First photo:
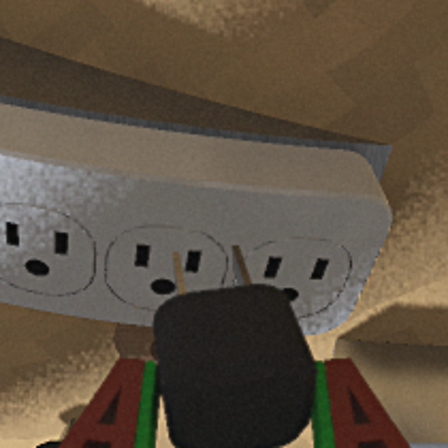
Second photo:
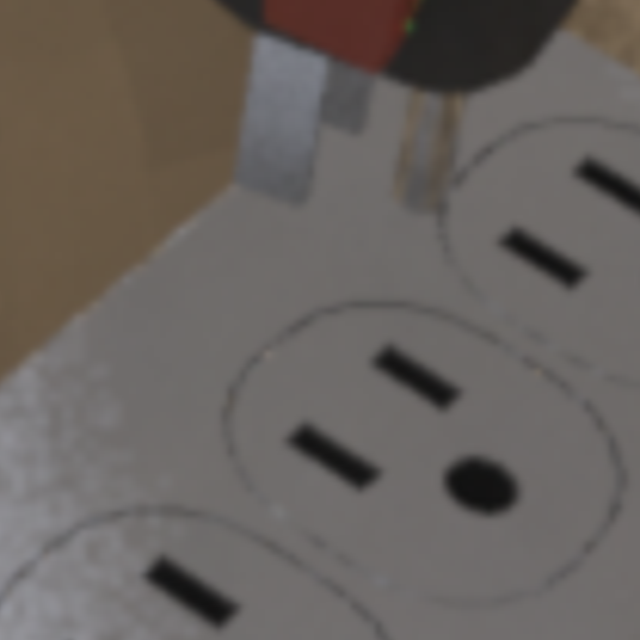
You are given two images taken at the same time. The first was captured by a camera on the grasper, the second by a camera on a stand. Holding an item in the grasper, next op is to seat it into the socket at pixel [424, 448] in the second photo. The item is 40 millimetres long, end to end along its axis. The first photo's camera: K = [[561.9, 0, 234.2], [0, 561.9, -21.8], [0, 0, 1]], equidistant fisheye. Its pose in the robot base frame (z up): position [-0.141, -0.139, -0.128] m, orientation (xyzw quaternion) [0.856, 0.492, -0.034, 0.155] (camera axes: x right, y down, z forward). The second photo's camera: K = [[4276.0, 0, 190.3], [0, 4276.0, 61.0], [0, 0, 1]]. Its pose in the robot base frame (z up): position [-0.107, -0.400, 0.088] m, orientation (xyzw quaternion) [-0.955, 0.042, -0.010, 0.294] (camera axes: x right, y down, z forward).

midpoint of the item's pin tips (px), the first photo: (206, 276)
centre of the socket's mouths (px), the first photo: (165, 272)
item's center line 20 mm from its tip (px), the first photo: (223, 340)
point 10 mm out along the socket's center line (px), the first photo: (164, 301)
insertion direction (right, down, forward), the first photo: [-0.07, -0.29, 0.96]
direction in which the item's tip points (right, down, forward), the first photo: [-0.19, -0.18, 0.96]
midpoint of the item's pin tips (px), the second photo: (355, 178)
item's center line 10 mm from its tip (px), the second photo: (372, 81)
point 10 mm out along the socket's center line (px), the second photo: (449, 368)
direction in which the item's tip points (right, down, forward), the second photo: [-0.12, 0.83, 0.55]
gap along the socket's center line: 15.3 mm
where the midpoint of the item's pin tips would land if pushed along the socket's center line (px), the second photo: (321, 302)
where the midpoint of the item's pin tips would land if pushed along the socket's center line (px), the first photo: (204, 231)
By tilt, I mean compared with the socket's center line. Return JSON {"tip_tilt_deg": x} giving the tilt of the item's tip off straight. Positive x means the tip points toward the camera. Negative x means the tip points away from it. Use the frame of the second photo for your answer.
{"tip_tilt_deg": 8}
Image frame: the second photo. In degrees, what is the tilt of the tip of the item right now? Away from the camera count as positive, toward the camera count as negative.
-8°
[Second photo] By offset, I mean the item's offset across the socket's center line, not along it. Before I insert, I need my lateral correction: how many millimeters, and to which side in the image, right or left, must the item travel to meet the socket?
11.9 mm, right
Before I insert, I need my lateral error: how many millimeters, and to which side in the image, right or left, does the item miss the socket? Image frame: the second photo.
11.9 mm, left
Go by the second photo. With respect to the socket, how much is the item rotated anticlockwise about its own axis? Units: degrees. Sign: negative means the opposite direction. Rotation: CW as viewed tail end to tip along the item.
11
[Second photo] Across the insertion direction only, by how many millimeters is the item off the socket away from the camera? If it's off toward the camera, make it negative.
+13.3 mm
